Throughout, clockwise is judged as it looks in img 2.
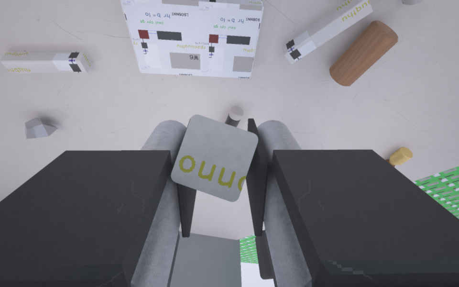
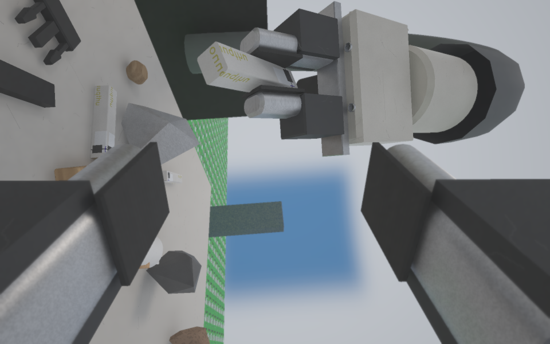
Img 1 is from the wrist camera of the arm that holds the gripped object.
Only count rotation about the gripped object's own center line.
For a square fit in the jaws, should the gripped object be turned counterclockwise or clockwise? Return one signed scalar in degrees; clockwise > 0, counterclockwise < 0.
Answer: +19
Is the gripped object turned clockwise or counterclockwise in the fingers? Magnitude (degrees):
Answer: counterclockwise, 19 degrees
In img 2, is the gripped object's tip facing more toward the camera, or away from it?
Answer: toward
